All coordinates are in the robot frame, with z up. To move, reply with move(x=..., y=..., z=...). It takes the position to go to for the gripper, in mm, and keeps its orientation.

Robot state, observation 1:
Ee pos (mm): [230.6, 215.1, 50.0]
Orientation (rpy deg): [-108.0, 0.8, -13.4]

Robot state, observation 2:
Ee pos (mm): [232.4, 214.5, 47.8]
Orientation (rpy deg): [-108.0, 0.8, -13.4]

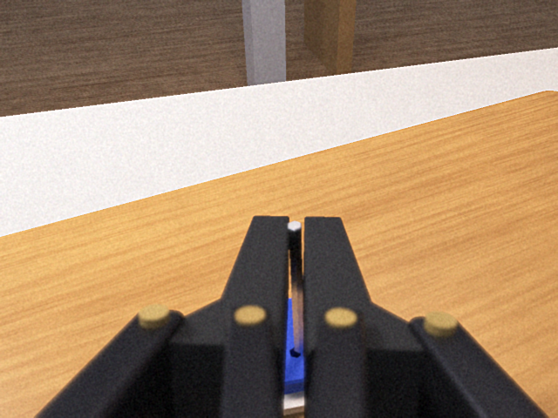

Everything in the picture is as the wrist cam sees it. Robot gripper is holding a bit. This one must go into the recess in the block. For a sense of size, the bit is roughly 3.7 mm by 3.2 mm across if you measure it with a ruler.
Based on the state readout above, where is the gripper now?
[232.4, 214.5, 47.8]
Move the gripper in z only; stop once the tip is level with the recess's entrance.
move(x=232.4, y=214.5, z=46.1)
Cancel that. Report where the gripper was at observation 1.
[230.6, 215.1, 50.0]
